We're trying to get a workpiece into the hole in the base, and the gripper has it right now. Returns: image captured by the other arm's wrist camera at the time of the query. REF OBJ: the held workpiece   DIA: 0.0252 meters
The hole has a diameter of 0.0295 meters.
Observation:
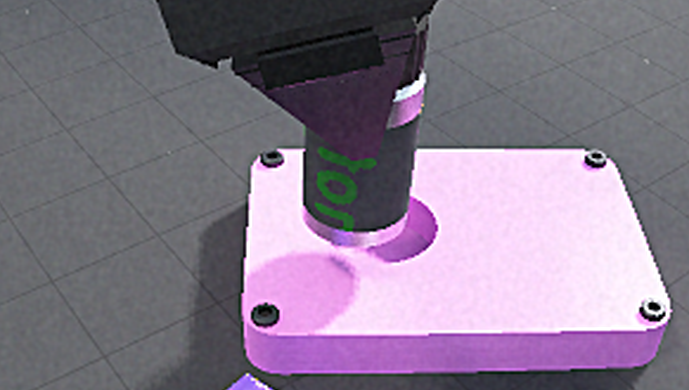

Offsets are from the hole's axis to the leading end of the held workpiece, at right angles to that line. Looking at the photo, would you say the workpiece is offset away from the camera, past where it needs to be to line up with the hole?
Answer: No
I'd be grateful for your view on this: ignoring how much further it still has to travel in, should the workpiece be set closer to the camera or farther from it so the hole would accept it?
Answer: farther
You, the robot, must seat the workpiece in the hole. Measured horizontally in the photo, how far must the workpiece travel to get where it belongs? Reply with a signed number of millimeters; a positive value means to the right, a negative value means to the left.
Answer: +6.6 mm
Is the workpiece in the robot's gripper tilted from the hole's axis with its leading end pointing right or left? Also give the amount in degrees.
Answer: Left, 3°
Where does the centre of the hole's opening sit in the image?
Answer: [380, 224]
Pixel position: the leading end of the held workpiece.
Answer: [353, 219]
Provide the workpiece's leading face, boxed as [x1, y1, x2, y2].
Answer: [309, 192, 397, 248]
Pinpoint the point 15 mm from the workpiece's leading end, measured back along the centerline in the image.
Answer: [358, 168]
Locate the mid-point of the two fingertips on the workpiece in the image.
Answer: [357, 110]
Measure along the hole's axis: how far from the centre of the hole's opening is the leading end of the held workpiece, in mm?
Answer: 10.3 mm
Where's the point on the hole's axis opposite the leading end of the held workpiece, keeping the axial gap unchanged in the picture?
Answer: [381, 192]
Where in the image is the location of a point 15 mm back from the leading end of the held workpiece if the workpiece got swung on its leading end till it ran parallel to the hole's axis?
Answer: [355, 169]
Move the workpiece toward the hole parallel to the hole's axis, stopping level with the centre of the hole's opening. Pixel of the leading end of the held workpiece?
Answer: [352, 251]
